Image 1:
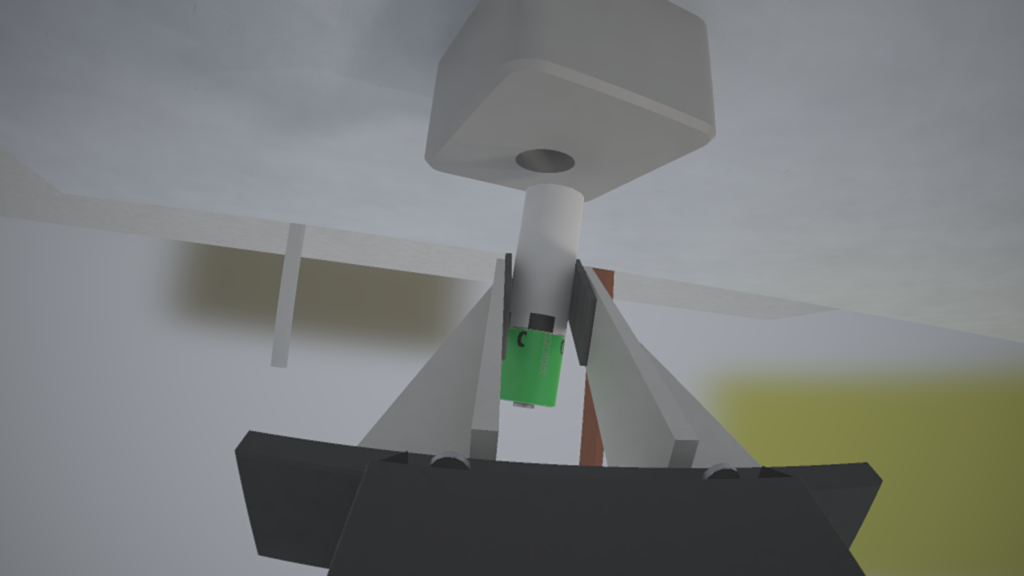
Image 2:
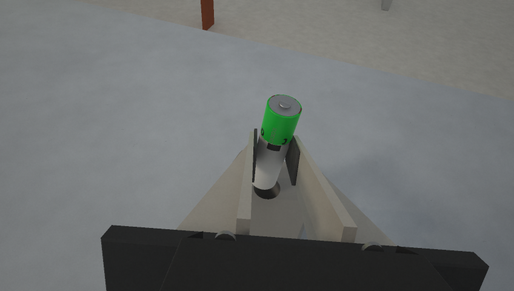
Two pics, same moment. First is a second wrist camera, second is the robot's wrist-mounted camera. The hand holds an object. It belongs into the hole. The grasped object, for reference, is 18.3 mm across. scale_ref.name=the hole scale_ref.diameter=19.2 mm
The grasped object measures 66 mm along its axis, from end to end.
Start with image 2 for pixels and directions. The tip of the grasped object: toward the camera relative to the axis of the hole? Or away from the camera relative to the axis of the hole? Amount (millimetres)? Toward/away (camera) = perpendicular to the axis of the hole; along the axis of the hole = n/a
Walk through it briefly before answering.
Image 2: tip at [263, 178], hole at [267, 187]
Image 1: tip at [555, 194], hole at [545, 161]
Let g be the gap along the axis, d the offset away from image 2's camera, and s the offset to the right in image 2
s ≈ -3.7 mm
In image 2 it looks 5.6 mm out along the axis: 0.57 g + 0.82 d + 0.01 s = 5.6
In image 1 it looks 10.0 mm out along the axis: 0.92 g + 0.39 d - 0.07 s = 10.0
Solving: g = 10.9 mm, d = -0.7 mm
So: toward, 0.7 mm
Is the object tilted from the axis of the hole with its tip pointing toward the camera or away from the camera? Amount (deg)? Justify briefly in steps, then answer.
If it were straight, the object would be seen about 37° from end-on
It's seen about 36° from end-on
Its rear end leans 37 - 36 = 1° toward the camera, so its tip points away from the camera
So: away, 1°
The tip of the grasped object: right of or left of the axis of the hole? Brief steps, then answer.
Tip at [263, 178], hole at [267, 187]
Gap along the axis ≈ 11.0 mm
Pushed straight in, it lands at [261, 187]
Its miss has a component of 5.2 px left
Scale that way ≈ 1.41 px/mm
Offset = 5.2 / 1.41 = 3.7 mm
So: left
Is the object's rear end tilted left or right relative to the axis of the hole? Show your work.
Tip at [263, 178]
50 mm back along its center line: [278, 126]
If it were straight, that would be at [271, 124]
The difference has a component of 7.4 px right
At about 1.83 px/mm, that's 7.4 / 1.83 = 4.0 mm
Its rear end leans asin(4.0 / 50) = 5° that way, so its tip points left
So: right
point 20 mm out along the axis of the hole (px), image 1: [541, 220]
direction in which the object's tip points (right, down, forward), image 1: [0.15, -0.97, 0.20]
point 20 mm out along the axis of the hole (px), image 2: [270, 170]
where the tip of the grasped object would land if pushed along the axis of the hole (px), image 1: [556, 162]
